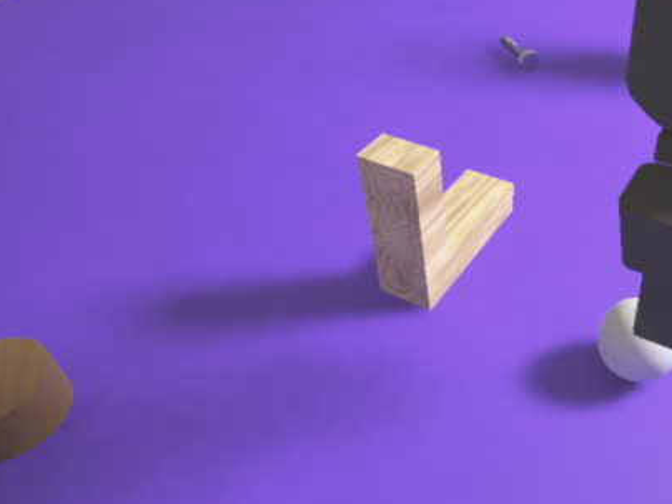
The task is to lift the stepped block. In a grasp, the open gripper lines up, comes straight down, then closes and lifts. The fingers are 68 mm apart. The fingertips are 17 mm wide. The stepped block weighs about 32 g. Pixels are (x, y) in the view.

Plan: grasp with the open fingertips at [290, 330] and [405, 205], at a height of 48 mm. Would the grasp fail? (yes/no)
yes
